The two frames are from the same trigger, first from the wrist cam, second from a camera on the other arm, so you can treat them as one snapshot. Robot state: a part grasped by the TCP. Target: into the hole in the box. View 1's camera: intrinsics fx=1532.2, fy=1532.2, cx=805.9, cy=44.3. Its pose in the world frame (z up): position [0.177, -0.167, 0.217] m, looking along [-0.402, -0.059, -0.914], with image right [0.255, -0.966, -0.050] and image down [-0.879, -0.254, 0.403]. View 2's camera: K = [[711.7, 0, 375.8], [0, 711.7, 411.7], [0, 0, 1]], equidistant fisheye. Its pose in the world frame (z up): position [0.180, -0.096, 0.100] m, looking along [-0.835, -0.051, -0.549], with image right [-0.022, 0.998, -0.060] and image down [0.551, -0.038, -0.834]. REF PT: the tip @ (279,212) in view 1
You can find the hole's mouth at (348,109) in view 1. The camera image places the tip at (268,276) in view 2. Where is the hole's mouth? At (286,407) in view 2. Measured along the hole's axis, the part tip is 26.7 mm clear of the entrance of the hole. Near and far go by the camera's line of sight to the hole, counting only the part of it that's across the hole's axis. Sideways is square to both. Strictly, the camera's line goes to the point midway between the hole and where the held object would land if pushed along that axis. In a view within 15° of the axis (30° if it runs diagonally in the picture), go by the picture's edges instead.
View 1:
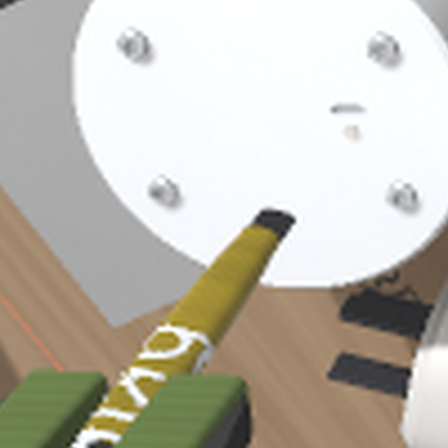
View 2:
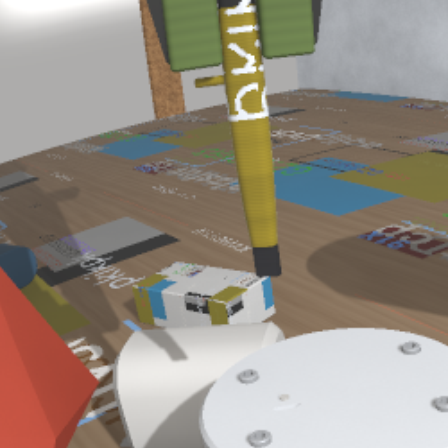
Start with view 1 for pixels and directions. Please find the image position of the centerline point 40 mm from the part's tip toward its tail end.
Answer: (135,411)

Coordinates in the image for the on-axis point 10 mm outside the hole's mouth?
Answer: (324,142)

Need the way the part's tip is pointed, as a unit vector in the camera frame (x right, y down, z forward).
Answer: [0.05, -0.40, 0.91]

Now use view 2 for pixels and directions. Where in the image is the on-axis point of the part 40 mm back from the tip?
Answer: (241,48)

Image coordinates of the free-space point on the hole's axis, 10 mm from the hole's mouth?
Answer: (280,362)

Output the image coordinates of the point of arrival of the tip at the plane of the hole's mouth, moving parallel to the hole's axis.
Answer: (286,403)

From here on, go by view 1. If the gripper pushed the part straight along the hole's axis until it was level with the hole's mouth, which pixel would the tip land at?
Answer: (348,117)
